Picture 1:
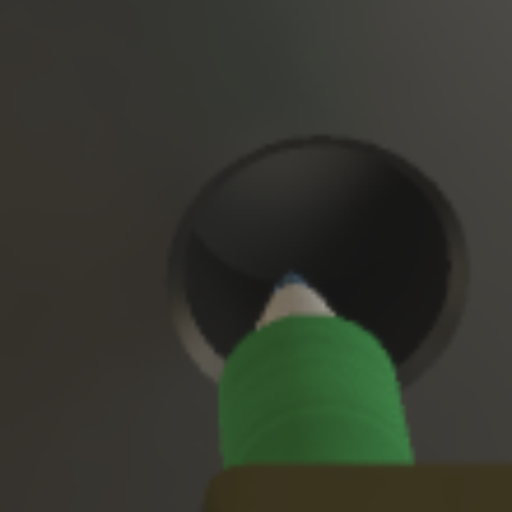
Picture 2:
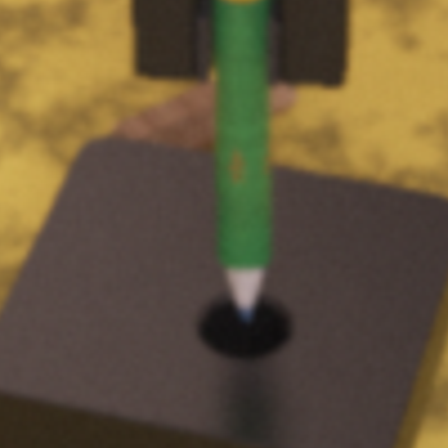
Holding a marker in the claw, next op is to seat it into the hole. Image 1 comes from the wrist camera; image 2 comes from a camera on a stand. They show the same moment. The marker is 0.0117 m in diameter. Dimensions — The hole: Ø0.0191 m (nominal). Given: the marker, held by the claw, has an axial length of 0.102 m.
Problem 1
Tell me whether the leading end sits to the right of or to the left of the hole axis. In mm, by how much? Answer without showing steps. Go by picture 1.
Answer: 2.0 mm left
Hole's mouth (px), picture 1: (318, 278)
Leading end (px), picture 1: (290, 280)
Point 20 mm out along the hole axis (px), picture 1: (338, 396)
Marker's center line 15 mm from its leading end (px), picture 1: (303, 368)
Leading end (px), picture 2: (245, 318)
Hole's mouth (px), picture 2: (244, 325)
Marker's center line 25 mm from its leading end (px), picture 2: (244, 233)
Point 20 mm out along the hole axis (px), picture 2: (244, 257)
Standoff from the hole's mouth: 0.2 mm
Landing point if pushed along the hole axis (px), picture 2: (245, 318)
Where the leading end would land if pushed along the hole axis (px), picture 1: (290, 280)
